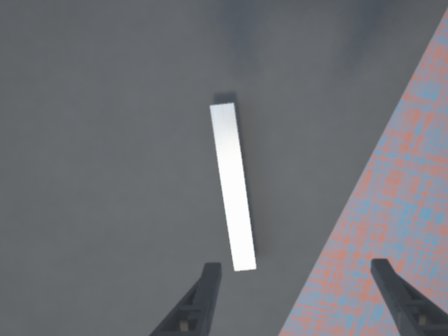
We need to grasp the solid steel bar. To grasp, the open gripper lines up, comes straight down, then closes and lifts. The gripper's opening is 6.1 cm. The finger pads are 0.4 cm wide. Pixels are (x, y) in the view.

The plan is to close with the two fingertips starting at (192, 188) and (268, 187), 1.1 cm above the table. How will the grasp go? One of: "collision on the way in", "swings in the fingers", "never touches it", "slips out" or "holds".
holds
